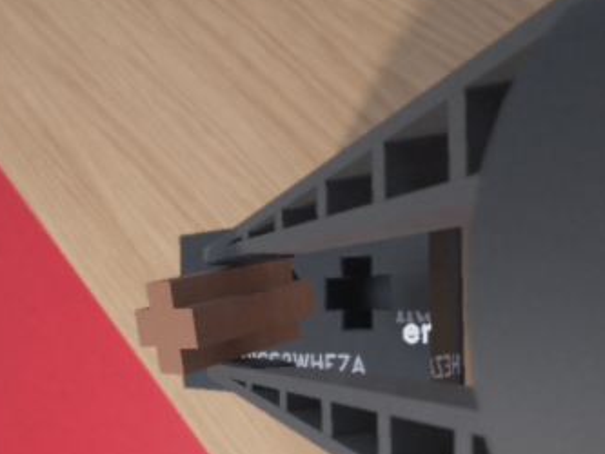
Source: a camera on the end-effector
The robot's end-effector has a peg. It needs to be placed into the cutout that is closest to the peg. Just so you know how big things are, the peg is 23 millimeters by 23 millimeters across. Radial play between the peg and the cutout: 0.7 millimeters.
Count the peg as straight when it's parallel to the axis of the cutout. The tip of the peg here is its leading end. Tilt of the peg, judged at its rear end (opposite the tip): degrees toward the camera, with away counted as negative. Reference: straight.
-3°
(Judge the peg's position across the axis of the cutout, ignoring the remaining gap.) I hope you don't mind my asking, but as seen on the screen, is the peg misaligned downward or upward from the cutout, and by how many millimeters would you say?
Downward, 1.8 mm
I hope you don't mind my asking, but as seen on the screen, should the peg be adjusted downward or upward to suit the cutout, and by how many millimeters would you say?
Upward, 1.8 mm
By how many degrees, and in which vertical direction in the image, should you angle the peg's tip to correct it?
10° down
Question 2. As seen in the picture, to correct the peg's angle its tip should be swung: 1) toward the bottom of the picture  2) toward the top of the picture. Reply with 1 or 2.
1
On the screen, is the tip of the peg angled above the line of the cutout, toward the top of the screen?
Yes
